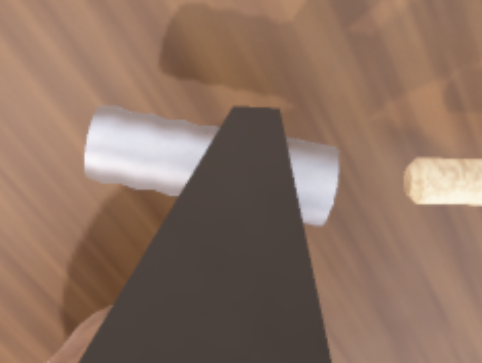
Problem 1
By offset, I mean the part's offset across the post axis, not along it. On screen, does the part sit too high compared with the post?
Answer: No

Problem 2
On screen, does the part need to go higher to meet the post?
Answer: Yes

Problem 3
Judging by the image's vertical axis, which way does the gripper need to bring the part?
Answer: Up

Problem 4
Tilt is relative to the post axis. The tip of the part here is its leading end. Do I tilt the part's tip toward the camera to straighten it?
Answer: Yes.

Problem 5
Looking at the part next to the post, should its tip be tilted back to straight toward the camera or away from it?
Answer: Its tip should be tilted back toward the camera.

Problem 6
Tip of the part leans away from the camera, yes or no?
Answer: Yes

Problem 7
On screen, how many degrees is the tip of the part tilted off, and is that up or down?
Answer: 10°, down

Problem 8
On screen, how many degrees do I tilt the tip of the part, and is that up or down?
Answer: 10°, up

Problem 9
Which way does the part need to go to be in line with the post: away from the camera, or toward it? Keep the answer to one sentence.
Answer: It needs to go away from the camera.

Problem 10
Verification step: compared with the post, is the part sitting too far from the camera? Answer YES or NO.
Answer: NO

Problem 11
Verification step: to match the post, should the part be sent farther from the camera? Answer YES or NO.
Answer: YES
